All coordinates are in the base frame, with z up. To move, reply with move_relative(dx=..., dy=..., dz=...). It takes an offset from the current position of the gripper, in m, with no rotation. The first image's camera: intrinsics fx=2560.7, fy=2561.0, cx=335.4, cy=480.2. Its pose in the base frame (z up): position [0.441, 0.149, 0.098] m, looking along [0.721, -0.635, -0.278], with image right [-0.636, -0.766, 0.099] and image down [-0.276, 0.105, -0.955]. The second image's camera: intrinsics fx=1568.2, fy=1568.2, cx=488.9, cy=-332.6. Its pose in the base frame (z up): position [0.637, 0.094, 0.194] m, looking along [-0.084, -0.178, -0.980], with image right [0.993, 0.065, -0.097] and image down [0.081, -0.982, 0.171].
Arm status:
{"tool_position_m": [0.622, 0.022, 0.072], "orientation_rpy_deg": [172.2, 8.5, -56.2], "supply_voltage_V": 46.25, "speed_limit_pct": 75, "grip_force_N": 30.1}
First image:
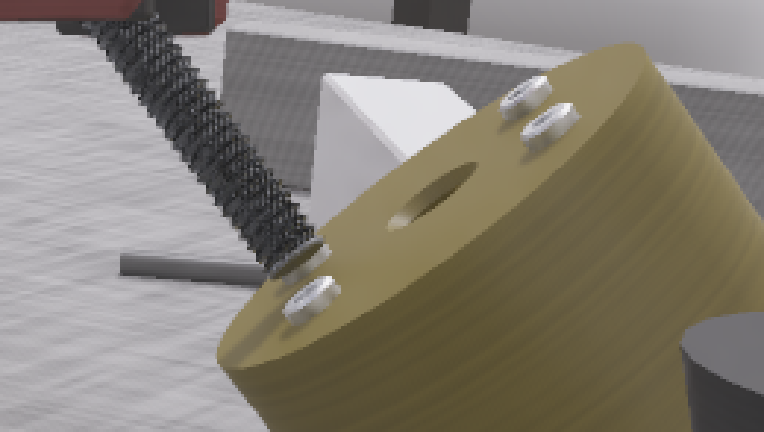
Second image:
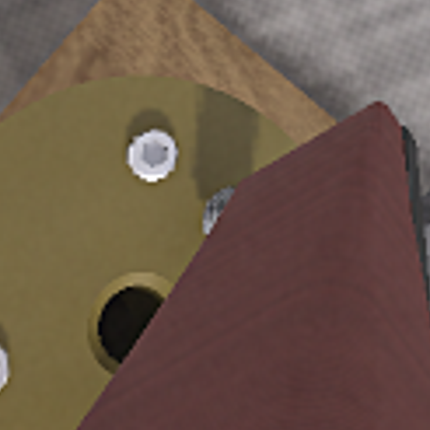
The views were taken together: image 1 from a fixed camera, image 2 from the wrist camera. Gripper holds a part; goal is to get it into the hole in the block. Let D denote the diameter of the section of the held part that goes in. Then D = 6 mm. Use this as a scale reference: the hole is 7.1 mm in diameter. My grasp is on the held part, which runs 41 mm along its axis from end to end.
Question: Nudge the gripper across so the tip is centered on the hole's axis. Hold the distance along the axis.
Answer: move_relative(dx=-0.006, dy=-0.007, dz=0.008)
